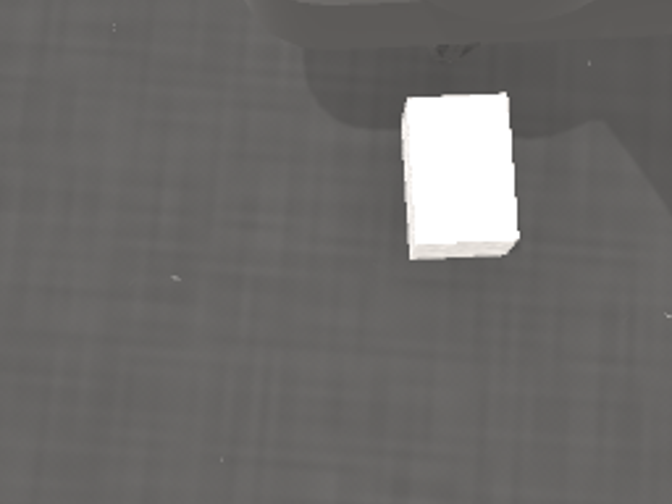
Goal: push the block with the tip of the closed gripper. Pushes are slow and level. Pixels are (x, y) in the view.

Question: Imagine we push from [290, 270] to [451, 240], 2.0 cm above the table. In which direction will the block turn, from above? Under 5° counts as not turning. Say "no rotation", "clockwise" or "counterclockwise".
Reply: counterclockwise
